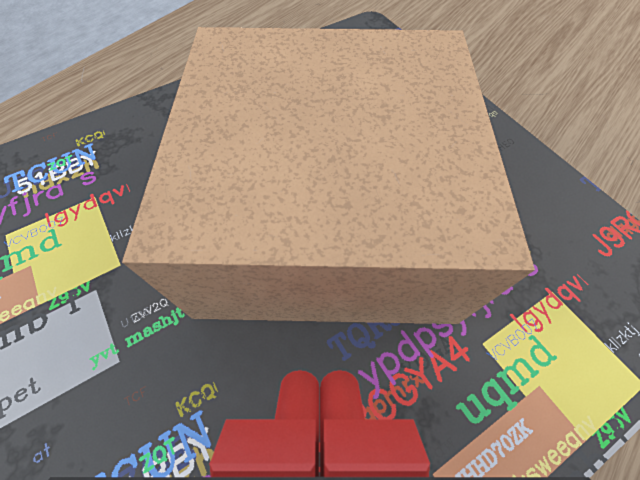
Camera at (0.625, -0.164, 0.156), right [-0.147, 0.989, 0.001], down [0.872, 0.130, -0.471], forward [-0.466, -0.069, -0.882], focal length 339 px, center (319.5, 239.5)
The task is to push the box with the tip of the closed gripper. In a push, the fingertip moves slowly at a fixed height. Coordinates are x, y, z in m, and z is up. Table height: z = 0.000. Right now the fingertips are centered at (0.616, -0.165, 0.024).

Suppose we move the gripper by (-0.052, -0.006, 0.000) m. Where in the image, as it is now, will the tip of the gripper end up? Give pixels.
(322, 258)

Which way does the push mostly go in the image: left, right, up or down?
up

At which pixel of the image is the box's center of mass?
(327, 174)

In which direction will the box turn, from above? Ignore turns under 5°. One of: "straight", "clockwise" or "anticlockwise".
straight
